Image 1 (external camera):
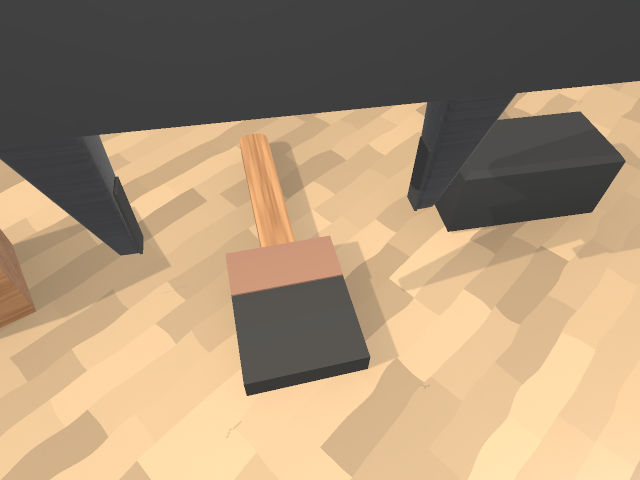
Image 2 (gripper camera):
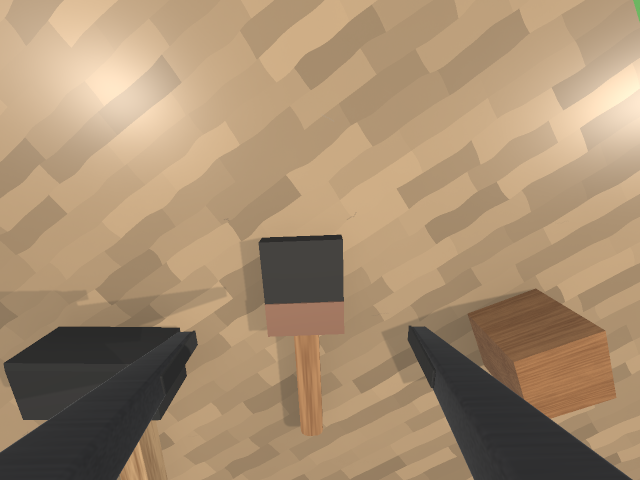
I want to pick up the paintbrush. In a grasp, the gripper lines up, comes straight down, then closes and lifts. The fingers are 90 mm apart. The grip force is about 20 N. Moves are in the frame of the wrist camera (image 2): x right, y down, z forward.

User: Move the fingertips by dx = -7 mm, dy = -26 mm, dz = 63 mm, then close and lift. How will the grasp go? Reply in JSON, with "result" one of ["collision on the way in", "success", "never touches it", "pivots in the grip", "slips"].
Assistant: {"result": "never touches it"}

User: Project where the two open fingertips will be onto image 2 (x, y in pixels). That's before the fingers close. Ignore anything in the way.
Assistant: (229, 263) and (367, 260)

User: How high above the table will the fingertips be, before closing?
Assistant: 16 mm
